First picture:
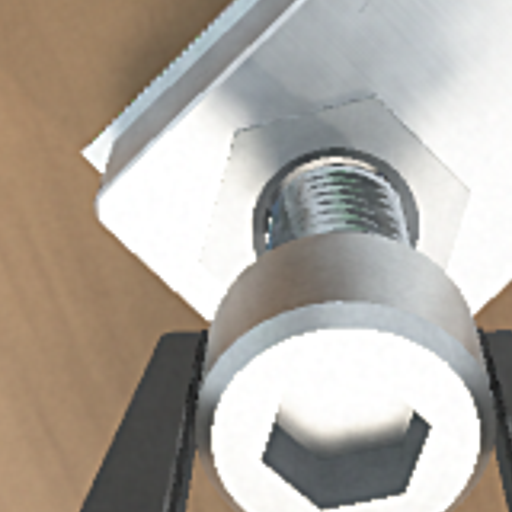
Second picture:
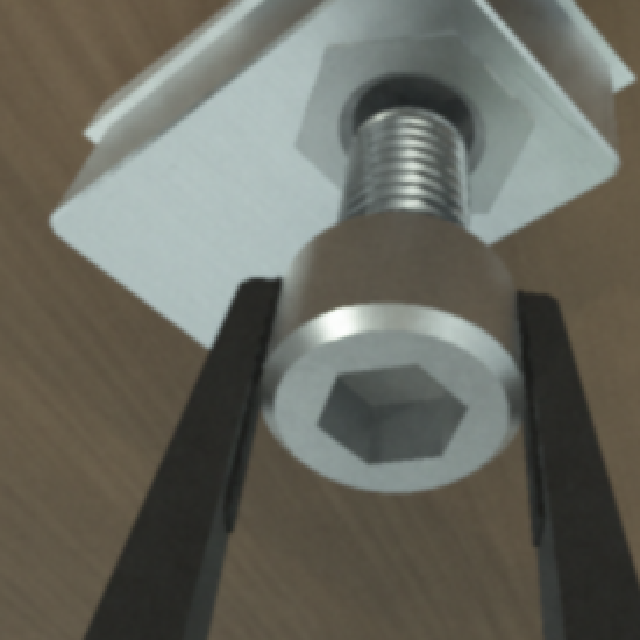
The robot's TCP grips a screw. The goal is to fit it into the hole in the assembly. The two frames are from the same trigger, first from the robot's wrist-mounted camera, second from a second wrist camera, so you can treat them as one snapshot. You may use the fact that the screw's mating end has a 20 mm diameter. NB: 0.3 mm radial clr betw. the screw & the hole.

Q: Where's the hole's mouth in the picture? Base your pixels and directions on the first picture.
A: [335, 229]

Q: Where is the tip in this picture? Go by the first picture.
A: [338, 225]

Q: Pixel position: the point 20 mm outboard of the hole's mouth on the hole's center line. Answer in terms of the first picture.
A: [349, 279]

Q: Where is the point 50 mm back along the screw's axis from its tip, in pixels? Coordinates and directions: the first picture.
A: [344, 413]

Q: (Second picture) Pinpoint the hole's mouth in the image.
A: [412, 135]

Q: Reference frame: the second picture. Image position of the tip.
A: [408, 157]

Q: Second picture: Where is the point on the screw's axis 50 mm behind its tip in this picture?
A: [394, 378]

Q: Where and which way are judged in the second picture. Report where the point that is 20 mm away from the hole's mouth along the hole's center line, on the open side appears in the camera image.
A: [396, 212]

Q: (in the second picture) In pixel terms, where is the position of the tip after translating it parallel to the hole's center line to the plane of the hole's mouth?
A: [411, 144]

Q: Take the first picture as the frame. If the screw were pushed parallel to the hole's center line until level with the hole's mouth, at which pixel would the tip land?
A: [336, 217]

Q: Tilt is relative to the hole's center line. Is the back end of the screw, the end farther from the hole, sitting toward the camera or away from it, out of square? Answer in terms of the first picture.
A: Away from it

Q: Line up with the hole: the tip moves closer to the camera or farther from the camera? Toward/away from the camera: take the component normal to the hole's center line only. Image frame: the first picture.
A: Farther

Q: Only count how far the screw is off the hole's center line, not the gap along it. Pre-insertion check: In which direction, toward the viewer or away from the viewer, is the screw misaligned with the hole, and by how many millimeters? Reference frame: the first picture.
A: Toward the viewer, 1.7 mm

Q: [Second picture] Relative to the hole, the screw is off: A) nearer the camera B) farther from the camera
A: B
